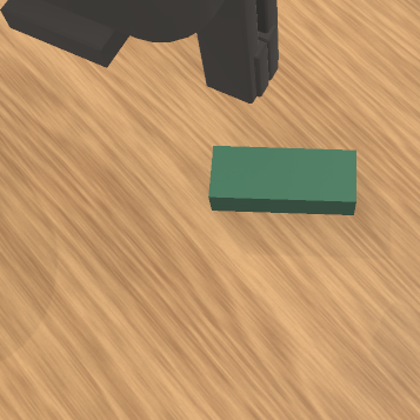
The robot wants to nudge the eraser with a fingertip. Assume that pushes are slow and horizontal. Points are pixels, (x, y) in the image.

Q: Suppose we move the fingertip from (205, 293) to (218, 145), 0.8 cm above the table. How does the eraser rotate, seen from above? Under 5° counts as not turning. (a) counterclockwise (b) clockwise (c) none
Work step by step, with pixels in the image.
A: In the image, it goes mostly up.
The center of mass is at (283, 180).
The push's line passes left of the center of mass.
Pushing up, left of the center of mass, turns it clockwise.
Answer: b
